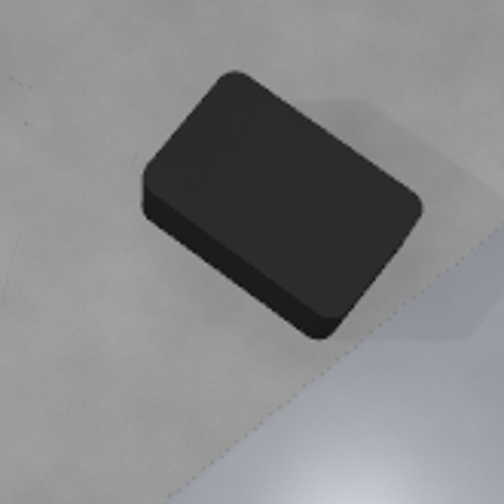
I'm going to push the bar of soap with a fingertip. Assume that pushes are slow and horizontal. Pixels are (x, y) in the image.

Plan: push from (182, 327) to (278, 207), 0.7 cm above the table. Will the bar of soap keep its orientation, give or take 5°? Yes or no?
Yes

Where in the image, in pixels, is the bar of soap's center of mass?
(277, 206)

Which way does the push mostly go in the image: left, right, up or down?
up
